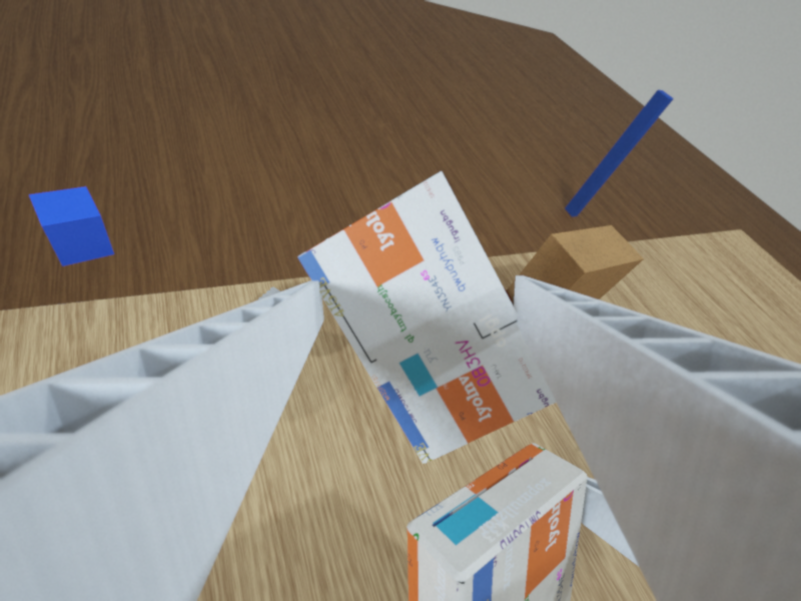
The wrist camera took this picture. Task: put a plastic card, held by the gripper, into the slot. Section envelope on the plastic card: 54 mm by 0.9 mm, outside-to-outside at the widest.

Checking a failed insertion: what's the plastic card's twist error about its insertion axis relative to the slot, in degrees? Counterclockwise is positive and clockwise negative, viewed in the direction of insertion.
-40°
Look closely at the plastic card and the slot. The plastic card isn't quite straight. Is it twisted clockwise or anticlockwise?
clockwise
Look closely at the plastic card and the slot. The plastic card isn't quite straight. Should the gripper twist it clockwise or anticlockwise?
anticlockwise
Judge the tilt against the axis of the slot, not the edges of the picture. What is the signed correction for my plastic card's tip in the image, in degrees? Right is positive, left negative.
-29°
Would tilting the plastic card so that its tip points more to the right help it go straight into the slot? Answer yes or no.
no
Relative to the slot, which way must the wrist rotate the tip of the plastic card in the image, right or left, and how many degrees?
Left, 29 degrees
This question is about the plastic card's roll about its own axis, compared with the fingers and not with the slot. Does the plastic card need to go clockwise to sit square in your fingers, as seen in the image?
No
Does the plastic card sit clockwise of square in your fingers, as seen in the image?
Yes
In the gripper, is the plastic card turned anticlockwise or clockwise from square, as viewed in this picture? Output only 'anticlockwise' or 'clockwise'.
clockwise
